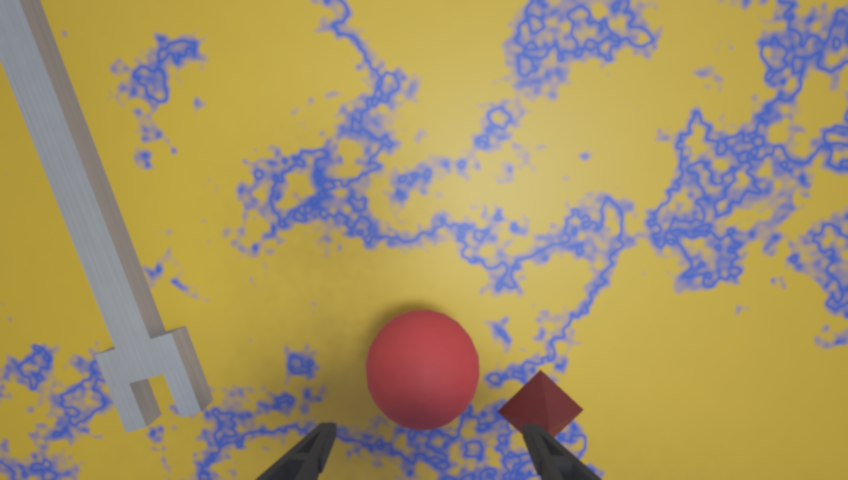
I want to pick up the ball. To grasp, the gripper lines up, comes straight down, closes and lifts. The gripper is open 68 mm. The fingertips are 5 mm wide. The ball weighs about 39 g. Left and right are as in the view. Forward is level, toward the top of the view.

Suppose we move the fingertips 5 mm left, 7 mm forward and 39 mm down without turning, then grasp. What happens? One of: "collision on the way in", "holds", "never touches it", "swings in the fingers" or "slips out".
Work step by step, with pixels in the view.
Open fingertips: [346, 363] and [490, 364]
Their height above the table: 16 mm
Way in: clear.
The fingers overlap it by 34 mm from their tips.
Width at the pads: 49 mm
Once gripped, the pads press on it head-on.
Weight: about 39 g
Center of mass: [422, 366], 3 mm horizontally from the middle of where it's gripped
The pads can hold that.
Answer: holds

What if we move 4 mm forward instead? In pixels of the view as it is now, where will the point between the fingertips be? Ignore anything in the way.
[429, 419]

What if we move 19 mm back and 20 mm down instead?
[429, 442]
